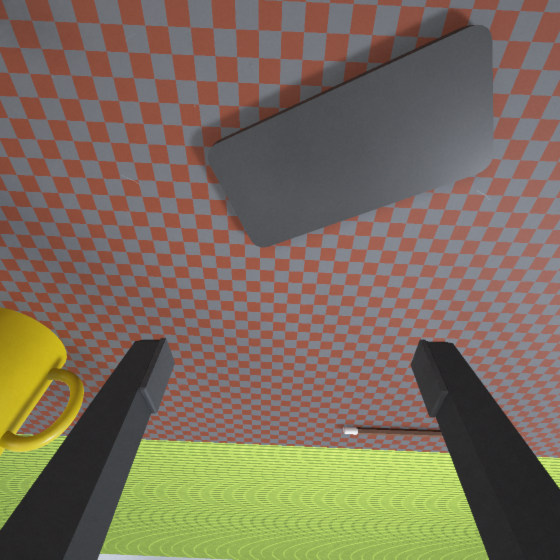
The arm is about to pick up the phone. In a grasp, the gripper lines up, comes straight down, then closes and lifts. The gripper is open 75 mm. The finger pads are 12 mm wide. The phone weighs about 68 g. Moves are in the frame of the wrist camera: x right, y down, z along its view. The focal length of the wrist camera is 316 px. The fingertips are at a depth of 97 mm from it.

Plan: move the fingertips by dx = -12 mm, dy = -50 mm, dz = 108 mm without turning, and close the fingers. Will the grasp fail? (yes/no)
yes

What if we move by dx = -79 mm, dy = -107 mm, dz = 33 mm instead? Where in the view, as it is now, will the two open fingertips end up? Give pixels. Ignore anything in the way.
(10, 78) and (187, 73)

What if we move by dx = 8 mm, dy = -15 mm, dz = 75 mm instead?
(232, 292) and (370, 292)

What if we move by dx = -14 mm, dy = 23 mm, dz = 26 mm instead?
(157, 394) and (348, 396)
